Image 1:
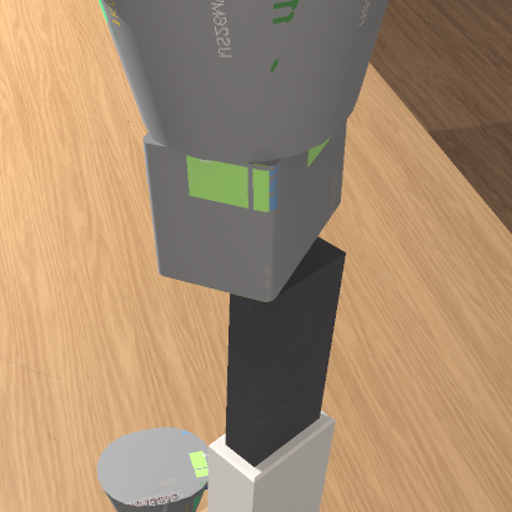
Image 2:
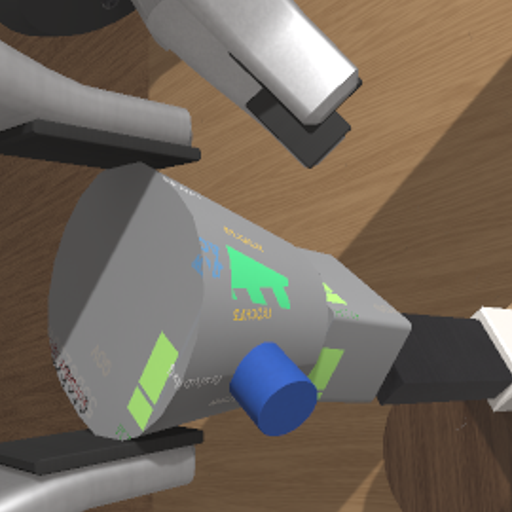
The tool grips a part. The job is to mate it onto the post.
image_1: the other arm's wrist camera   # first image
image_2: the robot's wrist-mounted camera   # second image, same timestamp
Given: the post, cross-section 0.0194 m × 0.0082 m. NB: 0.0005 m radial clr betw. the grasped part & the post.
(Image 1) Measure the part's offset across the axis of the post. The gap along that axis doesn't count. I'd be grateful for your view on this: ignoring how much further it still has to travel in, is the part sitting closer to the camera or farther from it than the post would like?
closer
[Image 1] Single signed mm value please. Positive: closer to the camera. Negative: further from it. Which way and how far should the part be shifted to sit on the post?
-2
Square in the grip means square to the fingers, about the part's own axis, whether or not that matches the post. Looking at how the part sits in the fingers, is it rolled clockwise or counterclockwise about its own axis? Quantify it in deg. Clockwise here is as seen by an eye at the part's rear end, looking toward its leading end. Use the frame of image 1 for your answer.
31.2° clockwise
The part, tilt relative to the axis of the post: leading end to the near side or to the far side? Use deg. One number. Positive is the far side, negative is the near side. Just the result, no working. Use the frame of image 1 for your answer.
-1.4
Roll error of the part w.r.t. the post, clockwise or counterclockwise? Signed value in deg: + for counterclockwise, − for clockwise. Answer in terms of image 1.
20.7
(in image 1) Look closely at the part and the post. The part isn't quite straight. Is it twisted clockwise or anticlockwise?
anticlockwise
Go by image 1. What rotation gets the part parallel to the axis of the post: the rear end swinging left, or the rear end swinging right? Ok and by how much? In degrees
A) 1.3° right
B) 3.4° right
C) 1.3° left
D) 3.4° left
B
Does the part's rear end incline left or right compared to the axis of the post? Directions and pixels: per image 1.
left
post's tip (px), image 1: [289, 265]
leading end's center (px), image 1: [253, 236]
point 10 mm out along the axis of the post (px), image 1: [294, 212]
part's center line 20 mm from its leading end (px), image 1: [251, 112]
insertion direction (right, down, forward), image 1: [-0.02, 0.65, 0.76]
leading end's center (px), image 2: [349, 325]
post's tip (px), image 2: [373, 357]
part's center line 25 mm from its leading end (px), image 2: [253, 313]
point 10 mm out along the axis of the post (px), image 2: [338, 356]
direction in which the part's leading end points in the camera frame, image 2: [0.62, 0.14, 0.77]
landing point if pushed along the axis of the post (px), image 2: [371, 327]
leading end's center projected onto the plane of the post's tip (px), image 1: [251, 270]
